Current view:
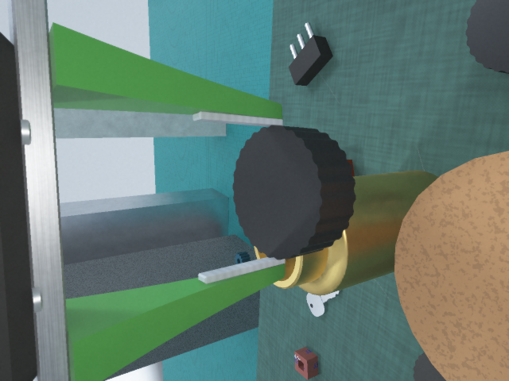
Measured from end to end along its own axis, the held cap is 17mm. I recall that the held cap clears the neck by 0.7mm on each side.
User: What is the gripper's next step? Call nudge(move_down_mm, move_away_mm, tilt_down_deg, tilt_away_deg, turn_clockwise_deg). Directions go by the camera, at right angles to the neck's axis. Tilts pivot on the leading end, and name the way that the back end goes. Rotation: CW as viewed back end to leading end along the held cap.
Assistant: nudge(20.8, 33.9, 1, 8, 0)

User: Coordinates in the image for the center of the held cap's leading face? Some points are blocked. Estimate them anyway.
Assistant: x=303, y=190

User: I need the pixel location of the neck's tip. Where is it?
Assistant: x=273, y=244

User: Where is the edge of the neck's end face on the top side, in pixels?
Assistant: x=266, y=203

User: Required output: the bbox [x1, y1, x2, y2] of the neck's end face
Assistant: [252, 203, 300, 287]

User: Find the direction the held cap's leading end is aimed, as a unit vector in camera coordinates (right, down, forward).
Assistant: [0.79, -0.06, 0.61]

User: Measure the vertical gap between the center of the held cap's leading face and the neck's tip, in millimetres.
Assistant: 3 mm

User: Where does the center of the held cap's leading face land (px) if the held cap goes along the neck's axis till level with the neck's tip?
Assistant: x=310, y=189

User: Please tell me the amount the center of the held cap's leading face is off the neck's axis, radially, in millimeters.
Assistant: 40 mm
